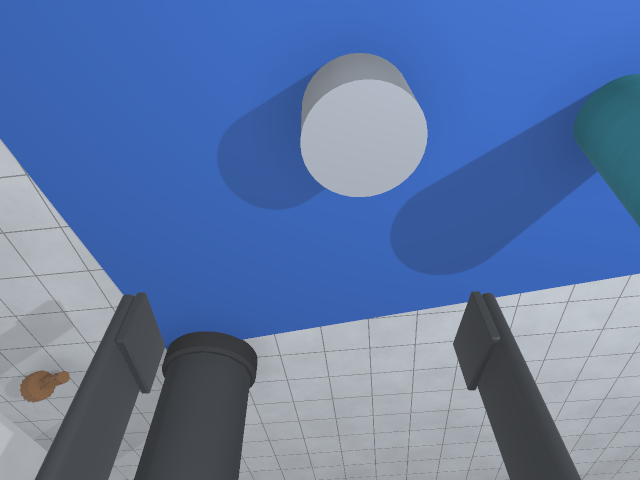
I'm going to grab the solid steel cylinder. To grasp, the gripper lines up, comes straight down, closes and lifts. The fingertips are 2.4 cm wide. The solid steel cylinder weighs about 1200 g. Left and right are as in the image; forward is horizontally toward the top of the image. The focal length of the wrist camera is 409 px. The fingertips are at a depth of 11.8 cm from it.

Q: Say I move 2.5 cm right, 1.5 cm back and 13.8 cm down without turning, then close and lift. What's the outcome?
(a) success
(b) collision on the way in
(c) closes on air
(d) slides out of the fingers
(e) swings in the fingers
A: a

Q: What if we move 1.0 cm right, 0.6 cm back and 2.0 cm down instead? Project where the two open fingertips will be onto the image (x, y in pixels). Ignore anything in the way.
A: (209, 283) and (470, 282)
